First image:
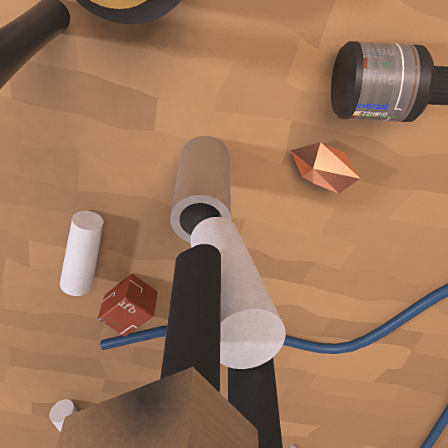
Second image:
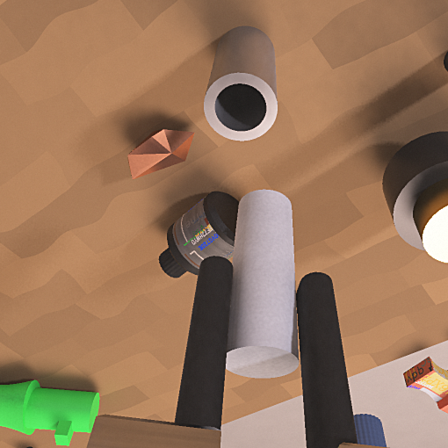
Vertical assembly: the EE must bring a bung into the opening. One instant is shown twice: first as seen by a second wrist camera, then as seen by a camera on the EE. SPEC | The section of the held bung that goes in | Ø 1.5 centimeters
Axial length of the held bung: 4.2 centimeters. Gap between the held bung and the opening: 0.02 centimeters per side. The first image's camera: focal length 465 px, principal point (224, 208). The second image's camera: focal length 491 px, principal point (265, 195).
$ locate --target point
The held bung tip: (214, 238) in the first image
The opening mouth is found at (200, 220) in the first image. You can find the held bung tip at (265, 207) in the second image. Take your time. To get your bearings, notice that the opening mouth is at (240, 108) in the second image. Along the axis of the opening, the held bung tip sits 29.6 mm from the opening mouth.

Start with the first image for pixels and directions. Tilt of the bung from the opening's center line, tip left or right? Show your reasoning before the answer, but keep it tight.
Tip at (214, 238)
30 mm back along its center line: (236, 303)
If it were straight, that would be at (212, 318)
The difference has a component of 22.4 px right
At about 4.32 px/mm, that's 22.4 / 4.32 = 5.2 mm
Its back end leans asin(5.2 / 30) = 10° that way, so its tip points left
So: left
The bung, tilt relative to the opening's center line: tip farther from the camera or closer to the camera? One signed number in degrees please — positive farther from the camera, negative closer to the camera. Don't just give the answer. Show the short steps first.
Tip at (214, 238)
30 mm back along its center line: (236, 303)
If it were straight, that would be at (212, 318)
The difference has a component of 13.6 px closer to the camera
At about 3.02 px/mm, that's 13.6 / 3.02 = 4.5 mm
Its back end leans asin(4.5 / 30) = 9° that way, so its tip points farther from the camera
So: 9
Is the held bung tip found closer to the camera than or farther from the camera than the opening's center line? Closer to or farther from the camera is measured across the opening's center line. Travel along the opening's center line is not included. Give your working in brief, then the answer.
The first image: tip at (214, 238), opening at (200, 220)
The second image: tip at (265, 207), opening at (240, 108)
Let g be the gap along the axis, d the offset away from the first image's camera, and s the offset to the right in the first image
s ≈ 4.7 mm
In the first image it looks 4.8 mm out along the axis: 0.59 g + 0.81 d - 0.02 s = 4.8
In the second image it looks 24.9 mm out along the axis: 0.42 g - 0.59 d + 0.69 s = 24.9
Solving: g = 29.7 mm, d = -15.6 mm
So: closer
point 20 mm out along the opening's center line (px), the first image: (198, 257)
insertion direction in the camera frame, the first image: [0.00, -0.57, 0.82]
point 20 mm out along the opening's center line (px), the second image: (237, 140)
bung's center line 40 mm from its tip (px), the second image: (260, 352)
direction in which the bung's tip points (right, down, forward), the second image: [0.02, -0.74, 0.67]
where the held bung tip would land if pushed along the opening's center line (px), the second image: (265, 151)
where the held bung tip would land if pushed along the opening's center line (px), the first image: (216, 184)
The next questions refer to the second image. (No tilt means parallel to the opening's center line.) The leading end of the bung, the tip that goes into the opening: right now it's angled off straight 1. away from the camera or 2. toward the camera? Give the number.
2
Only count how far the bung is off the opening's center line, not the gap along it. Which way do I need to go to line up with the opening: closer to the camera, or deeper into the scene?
Closer to the camera.
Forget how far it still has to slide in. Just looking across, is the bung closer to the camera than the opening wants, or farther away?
farther away
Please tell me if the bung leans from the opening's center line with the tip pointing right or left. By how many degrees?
right, 1 degree
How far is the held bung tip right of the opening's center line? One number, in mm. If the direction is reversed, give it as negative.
8.0
